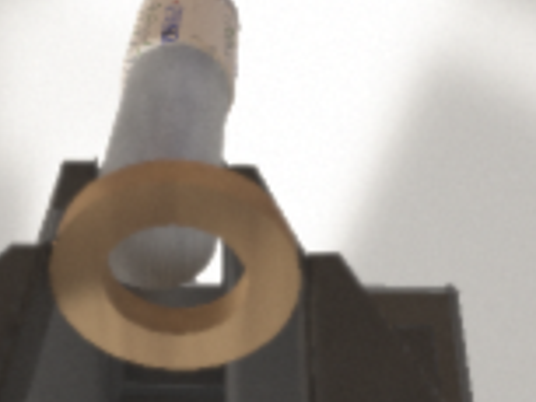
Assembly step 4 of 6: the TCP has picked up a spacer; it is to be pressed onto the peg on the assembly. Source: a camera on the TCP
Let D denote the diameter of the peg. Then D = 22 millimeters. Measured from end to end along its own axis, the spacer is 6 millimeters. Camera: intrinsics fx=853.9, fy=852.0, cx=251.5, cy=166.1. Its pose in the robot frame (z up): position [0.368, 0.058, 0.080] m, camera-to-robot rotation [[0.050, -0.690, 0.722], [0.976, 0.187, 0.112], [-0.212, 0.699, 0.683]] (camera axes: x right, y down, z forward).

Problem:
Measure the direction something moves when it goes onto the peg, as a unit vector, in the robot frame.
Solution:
[0.99, 0.00, 0.17]
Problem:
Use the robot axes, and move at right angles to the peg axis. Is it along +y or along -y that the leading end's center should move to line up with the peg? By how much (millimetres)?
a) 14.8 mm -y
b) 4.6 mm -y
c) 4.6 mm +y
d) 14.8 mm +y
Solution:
b
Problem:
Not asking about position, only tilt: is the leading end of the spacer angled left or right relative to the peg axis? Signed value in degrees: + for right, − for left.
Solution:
-1
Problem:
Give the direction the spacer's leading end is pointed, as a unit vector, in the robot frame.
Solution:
[0.99, -0.02, 0.17]
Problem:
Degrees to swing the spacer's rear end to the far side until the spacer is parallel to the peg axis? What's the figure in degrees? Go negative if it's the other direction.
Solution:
0
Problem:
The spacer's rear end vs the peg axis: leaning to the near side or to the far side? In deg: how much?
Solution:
0 deg
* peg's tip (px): x=151, y=239
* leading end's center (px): x=177, y=256
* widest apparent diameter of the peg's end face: 135 px
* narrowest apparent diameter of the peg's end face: 103 px
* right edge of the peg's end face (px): x=217, y=248
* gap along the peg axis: 4.2 mm
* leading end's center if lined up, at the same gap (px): x=148, y=255
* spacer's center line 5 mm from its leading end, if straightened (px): x=175, y=277
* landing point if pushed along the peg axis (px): x=180, y=240
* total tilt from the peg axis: 1 deg
